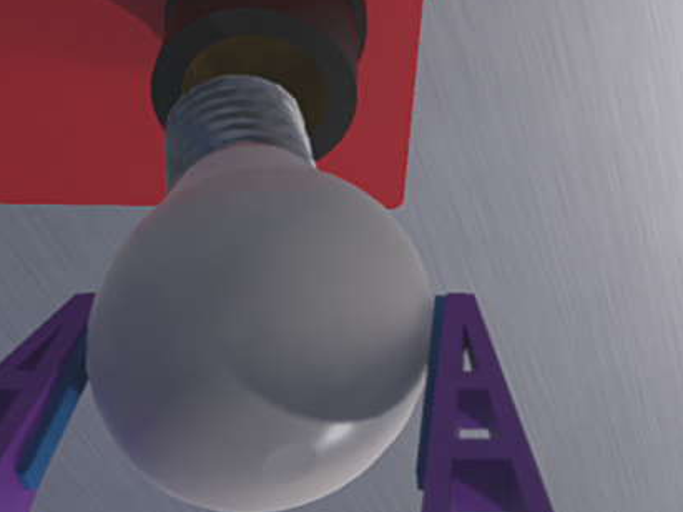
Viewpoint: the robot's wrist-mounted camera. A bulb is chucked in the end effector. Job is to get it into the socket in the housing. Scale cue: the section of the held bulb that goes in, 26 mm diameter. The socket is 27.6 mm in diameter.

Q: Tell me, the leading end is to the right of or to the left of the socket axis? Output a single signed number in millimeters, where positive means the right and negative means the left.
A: -2.9
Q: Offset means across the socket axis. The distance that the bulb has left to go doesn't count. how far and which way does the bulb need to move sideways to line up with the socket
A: 2.9 mm right
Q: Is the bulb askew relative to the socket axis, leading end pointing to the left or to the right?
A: Left
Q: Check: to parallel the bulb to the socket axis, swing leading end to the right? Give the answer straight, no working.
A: Yes
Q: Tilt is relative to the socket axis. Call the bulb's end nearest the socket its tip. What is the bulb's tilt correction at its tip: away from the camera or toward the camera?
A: The tip needs 5° toward the camera.
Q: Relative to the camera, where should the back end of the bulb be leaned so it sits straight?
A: Away from the camera
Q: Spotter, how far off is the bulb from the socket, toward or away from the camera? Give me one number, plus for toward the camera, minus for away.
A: -6.0 mm
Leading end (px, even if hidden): [233, 129]
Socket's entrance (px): [255, 96]
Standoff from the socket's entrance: 3.3 mm
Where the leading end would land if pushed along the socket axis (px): [235, 119]
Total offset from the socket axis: 6.7 mm
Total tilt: 11 deg
